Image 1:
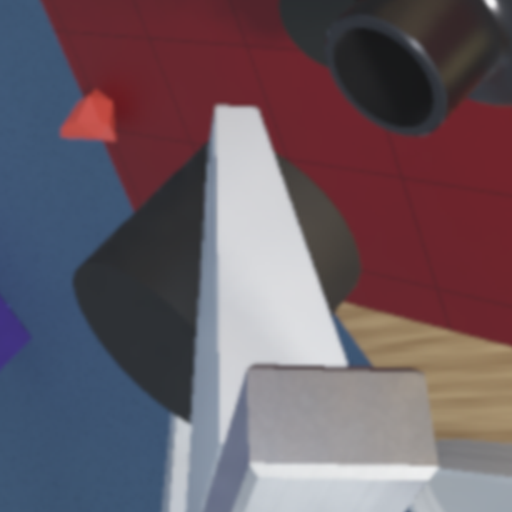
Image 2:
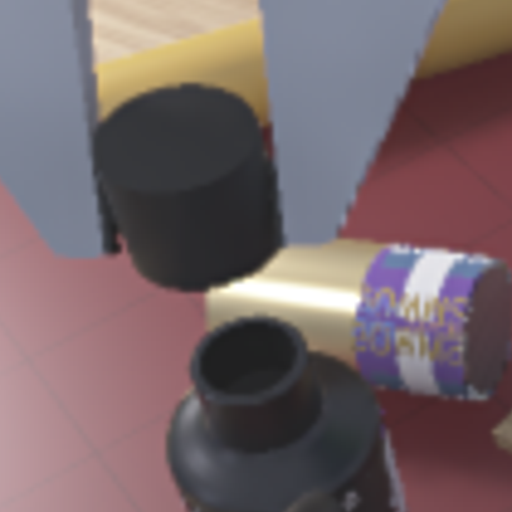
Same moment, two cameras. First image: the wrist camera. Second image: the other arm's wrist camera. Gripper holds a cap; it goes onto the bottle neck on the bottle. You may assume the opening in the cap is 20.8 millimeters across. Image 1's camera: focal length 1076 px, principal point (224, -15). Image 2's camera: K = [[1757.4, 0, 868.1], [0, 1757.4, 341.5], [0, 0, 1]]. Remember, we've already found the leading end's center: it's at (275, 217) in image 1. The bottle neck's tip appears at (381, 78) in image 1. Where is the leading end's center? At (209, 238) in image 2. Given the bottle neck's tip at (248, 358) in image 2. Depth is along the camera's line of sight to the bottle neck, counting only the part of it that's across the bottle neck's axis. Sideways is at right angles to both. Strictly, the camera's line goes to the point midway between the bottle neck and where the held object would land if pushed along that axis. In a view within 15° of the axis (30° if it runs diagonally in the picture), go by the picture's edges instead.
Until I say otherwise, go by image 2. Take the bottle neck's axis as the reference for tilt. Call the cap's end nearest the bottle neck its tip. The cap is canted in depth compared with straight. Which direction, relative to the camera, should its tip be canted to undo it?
Away from the camera
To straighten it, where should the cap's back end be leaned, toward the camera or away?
It should be leaned toward the camera.
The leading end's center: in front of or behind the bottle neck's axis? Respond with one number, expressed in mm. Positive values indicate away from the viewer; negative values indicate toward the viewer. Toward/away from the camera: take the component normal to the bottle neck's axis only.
3.2
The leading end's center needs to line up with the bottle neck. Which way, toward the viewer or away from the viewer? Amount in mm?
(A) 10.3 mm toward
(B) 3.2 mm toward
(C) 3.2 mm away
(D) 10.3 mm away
B
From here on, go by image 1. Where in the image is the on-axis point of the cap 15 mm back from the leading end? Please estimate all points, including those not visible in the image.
(196, 304)
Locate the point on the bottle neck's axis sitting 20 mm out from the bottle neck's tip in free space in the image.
(292, 166)
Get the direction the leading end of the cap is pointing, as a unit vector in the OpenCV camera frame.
[0.62, -0.53, 0.58]
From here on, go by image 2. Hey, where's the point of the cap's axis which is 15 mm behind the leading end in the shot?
(186, 170)
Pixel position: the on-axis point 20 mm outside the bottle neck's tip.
(221, 283)
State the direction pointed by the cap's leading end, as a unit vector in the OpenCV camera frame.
[-0.05, 0.66, 0.75]
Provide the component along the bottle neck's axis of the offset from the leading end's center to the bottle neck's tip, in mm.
27.6
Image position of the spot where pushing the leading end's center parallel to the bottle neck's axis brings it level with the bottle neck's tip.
(246, 344)
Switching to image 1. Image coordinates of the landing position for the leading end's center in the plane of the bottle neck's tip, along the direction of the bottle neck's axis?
(401, 89)
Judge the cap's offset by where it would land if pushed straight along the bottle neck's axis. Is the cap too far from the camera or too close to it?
Too close to the camera, by 1.4 mm.
